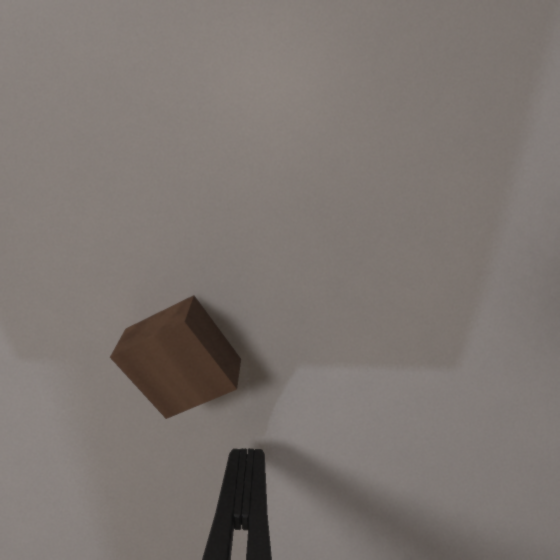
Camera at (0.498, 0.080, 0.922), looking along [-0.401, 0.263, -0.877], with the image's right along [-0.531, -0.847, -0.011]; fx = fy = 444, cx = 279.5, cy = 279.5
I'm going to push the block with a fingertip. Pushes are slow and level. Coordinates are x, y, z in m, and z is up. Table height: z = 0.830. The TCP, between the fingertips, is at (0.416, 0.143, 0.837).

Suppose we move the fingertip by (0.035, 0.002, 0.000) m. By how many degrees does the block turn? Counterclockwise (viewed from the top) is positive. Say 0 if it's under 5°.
-36

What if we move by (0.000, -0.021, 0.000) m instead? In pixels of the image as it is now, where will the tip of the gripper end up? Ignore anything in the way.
(312, 426)

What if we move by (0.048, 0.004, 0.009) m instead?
(108, 368)
